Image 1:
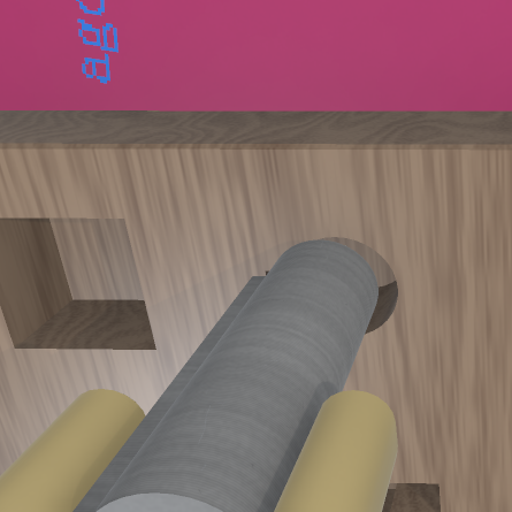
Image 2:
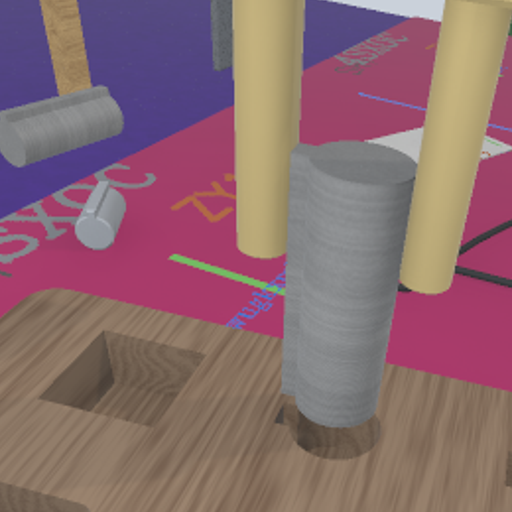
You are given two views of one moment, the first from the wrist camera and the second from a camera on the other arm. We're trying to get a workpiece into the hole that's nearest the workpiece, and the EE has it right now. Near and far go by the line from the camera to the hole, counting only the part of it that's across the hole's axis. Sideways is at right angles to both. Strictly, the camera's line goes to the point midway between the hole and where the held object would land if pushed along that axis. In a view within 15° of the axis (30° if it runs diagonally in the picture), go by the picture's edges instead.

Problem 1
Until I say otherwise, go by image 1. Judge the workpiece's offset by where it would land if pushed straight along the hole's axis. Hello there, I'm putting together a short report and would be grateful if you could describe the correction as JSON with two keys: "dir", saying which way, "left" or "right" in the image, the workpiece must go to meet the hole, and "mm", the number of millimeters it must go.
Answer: {"dir": "right", "mm": 2.9}

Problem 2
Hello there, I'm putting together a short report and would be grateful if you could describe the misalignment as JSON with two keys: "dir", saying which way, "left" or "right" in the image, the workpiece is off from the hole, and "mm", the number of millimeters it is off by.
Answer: {"dir": "left", "mm": 2.9}

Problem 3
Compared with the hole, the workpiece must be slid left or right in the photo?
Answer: Right

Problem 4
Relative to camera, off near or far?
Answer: Near

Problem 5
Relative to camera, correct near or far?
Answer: Far

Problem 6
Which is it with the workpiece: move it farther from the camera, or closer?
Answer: Move it farther from the camera, 2.6 mm.
